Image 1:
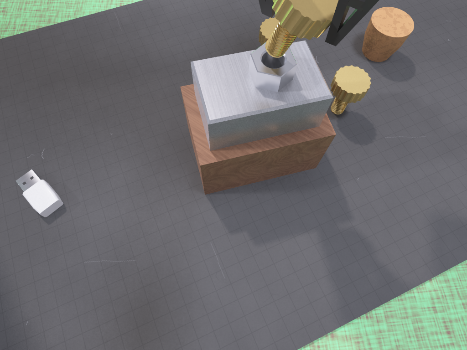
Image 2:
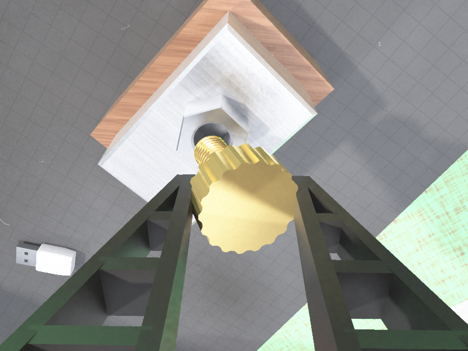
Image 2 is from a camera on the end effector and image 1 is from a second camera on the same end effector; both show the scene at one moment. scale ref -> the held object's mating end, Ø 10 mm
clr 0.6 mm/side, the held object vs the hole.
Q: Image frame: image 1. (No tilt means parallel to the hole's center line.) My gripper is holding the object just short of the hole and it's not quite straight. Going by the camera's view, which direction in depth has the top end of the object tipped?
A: Toward the camera

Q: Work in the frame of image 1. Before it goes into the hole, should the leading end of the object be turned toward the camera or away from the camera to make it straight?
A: toward

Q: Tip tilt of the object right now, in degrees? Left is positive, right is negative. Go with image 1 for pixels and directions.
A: +18°
